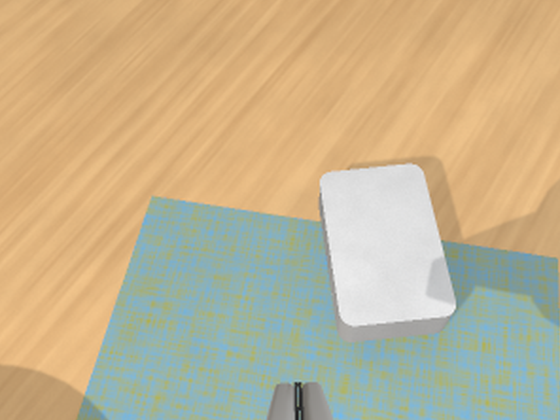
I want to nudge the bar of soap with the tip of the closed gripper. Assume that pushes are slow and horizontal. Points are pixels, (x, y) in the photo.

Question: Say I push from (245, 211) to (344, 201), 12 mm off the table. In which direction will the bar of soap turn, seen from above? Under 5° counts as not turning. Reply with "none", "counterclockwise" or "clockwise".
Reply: clockwise
